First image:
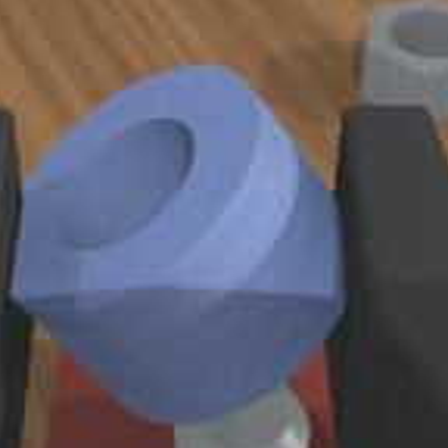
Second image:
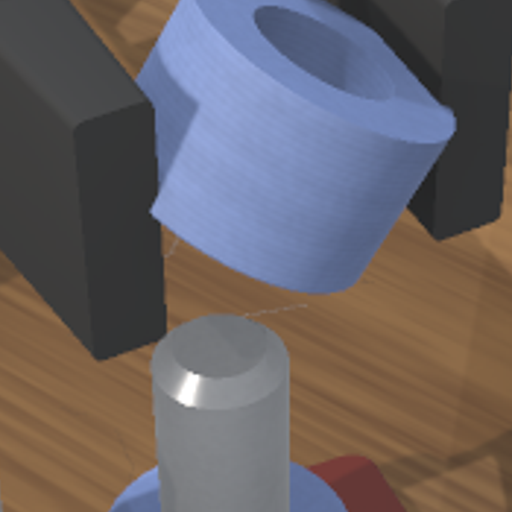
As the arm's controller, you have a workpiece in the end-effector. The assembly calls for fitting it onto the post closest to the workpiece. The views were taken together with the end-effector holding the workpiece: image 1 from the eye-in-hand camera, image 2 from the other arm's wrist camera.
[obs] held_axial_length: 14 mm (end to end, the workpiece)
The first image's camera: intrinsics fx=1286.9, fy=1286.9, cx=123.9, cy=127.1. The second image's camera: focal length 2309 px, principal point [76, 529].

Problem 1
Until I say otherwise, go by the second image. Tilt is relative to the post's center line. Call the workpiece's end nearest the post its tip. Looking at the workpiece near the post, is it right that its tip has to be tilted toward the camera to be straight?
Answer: No

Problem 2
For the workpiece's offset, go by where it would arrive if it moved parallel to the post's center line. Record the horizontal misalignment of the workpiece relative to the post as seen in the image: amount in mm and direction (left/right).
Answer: 1.5 mm right

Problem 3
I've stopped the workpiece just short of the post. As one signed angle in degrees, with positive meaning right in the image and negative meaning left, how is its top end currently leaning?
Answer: 31°

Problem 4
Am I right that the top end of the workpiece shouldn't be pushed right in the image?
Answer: Yes
